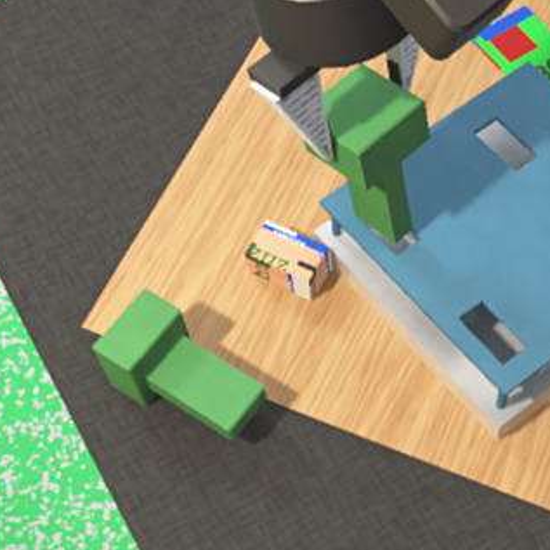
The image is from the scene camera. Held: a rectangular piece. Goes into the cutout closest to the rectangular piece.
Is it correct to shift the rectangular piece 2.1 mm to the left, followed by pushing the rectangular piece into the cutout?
Not yet. That move goes the wrong way. Swing the rectangular piece's top 7° to the right and 7° nearer to the camera, pivoting on its tip. Roll it 6° clockwise, as seen from its top. Move the rectangular piece 2.1 mm to the right. Then slide it straight in.
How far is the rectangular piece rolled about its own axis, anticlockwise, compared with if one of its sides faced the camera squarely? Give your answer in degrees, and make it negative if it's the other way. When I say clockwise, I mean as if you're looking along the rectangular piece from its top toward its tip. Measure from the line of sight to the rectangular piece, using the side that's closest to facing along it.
36
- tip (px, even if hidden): (384, 224)
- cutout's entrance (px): (388, 225)
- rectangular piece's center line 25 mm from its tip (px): (376, 189)
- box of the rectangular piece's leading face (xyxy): [358, 205, 409, 243]
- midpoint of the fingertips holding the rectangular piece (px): (364, 125)
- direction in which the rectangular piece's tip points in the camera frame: [0.15, 0.51, 0.85]
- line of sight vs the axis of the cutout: 35°
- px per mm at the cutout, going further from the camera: 1.7
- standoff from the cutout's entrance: 2.5 mm
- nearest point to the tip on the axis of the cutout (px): (388, 222)
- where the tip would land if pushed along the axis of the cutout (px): (384, 226)
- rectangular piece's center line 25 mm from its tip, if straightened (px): (383, 193)
